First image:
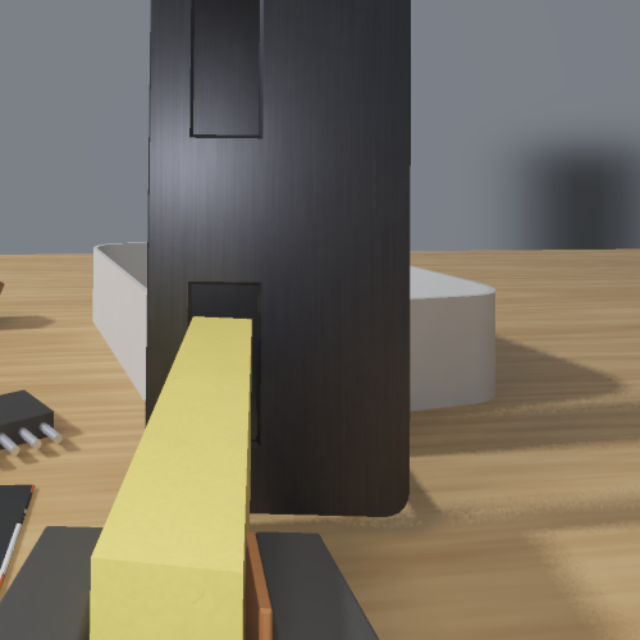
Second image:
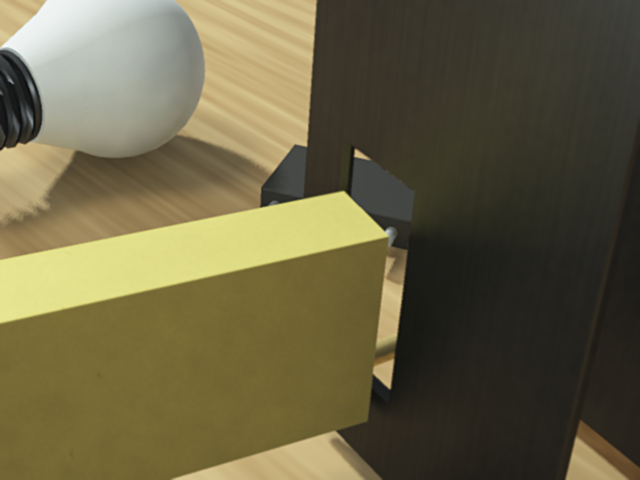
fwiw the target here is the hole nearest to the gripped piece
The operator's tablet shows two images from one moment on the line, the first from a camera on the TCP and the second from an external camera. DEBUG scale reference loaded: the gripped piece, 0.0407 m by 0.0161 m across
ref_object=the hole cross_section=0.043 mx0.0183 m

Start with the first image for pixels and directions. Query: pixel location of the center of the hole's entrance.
[224, 363]

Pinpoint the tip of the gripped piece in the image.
[221, 392]

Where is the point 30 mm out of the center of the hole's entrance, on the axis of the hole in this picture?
[232, 405]

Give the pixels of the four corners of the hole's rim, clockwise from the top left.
[191, 285], [257, 286], [256, 443], [190, 441]

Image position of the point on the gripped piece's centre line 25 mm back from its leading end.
[215, 430]

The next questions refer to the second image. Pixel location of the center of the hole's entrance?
[366, 274]

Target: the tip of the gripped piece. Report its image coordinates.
[355, 309]

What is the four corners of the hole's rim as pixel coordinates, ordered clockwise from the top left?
[346, 146], [410, 193], [385, 396], [329, 343]

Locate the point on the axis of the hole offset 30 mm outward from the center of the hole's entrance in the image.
[220, 322]

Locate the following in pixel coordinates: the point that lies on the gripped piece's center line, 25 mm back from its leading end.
[229, 340]

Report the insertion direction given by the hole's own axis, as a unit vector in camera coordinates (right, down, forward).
[0.83, -0.25, 0.50]

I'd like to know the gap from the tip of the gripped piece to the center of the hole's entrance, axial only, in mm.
1 mm

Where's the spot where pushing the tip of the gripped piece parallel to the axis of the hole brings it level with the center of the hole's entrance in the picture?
[360, 307]

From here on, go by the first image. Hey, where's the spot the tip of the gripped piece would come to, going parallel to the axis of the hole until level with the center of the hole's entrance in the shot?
[221, 391]

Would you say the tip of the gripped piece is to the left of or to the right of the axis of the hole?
Left

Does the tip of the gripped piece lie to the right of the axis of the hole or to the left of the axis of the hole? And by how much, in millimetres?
Left, 2 mm

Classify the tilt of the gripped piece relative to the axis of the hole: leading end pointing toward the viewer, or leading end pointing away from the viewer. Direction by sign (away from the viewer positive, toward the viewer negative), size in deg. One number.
1

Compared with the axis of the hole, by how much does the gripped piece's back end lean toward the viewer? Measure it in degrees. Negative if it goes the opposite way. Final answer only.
1

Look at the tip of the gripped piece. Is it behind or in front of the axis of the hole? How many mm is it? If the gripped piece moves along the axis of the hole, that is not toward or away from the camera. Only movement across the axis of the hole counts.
Behind, 7 mm

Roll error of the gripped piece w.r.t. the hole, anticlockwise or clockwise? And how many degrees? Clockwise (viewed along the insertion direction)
0°

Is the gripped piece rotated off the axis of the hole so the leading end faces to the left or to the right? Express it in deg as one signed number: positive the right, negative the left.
6
